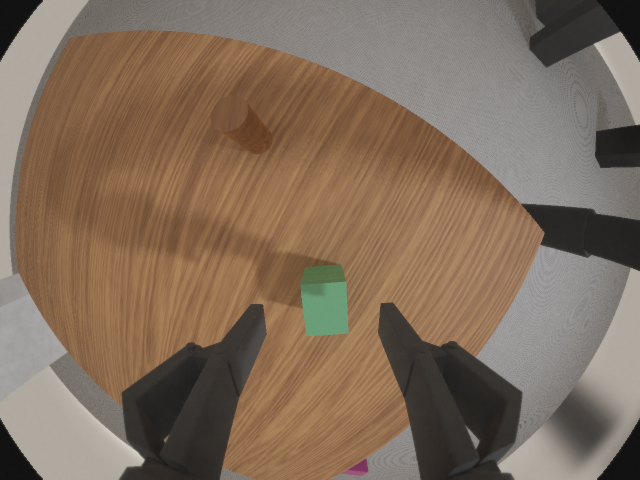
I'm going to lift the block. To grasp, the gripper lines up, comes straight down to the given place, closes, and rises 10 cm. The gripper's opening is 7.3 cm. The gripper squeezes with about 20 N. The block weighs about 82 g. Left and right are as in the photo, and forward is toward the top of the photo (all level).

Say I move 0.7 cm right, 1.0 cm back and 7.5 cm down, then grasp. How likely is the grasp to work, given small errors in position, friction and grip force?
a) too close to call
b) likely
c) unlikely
b

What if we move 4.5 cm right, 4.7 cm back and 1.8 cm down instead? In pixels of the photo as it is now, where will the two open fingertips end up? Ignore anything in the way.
[332, 361] and [419, 354]

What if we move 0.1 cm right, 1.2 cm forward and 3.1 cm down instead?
[274, 285] and [372, 284]

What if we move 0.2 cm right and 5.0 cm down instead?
[282, 291] and [368, 290]

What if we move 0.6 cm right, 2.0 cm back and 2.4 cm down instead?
[282, 327] and [377, 326]

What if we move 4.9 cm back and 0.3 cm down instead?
[272, 372] and [370, 372]

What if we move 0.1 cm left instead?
[263, 320] and [377, 319]

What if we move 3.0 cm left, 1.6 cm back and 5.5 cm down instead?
[248, 303] and [329, 305]

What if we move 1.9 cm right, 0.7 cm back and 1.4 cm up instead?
[291, 343] and [411, 337]
